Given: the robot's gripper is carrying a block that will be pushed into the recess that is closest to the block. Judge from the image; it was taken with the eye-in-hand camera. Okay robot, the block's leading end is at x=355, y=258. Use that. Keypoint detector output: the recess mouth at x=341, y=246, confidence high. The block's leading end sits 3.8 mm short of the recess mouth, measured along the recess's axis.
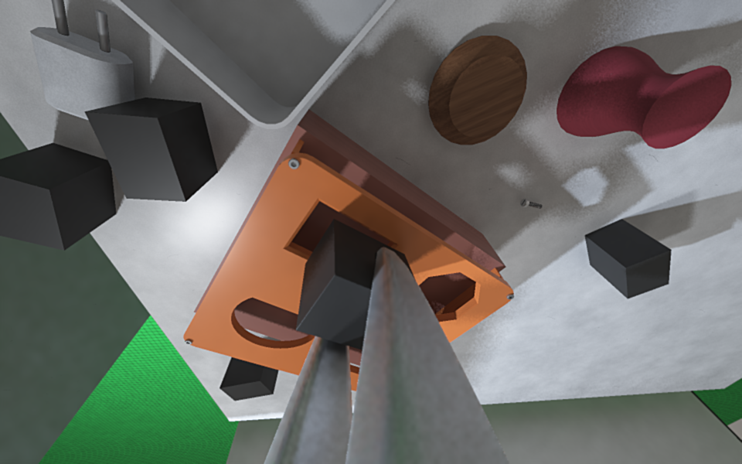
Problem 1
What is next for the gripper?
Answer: Tilt the block's back end 4° left and 5° away from the camera, pivoting on its leading end. Turn it 3° clockwise, as seen from its back end. Move the block 9 mm left and 6 mm towards the camera. Then push it straight in.
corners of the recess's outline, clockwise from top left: x=319, y=202, x=394, y=245, x=359, y=281, x=287, y=247
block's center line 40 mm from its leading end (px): x=362, y=308
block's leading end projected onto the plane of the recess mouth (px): x=355, y=254
